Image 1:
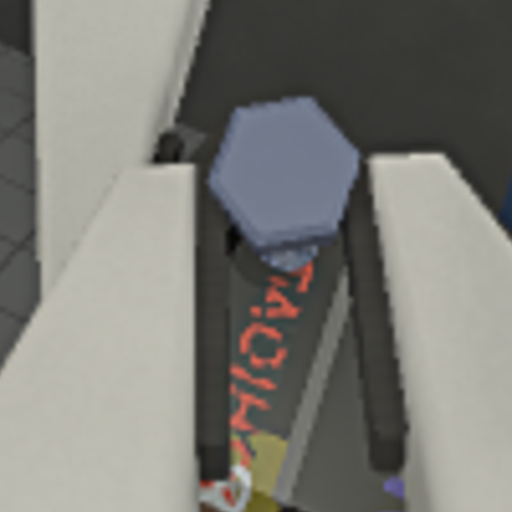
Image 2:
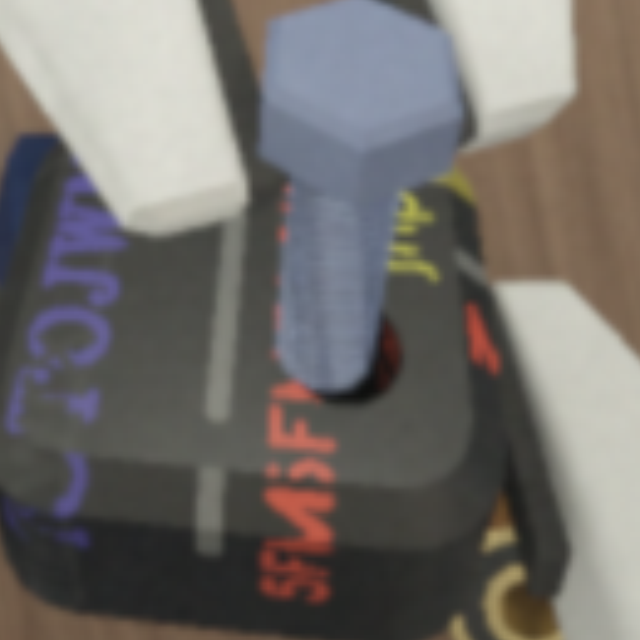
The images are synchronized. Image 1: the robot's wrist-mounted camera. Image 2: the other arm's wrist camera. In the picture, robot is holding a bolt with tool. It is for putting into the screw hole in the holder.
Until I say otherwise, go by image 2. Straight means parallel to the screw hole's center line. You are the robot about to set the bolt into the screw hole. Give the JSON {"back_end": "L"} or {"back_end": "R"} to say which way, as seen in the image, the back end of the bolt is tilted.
{"back_end": "R"}

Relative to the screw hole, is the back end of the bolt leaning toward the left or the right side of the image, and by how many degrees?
Toward the right side, 2 degrees

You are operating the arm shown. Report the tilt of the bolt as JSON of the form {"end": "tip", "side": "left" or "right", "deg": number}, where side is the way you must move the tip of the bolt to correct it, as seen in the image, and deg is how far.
{"end": "tip", "side": "right", "deg": 2}

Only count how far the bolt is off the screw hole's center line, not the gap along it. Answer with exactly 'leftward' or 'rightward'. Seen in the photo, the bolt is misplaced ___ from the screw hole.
leftward

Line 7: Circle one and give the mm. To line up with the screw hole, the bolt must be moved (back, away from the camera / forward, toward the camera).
Back, away from the camera, 1.0 mm

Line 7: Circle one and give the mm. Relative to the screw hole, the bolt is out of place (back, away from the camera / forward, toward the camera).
Forward, toward the camera, 1.0 mm

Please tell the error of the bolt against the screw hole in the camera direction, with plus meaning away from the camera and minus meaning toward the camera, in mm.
-1.0 mm
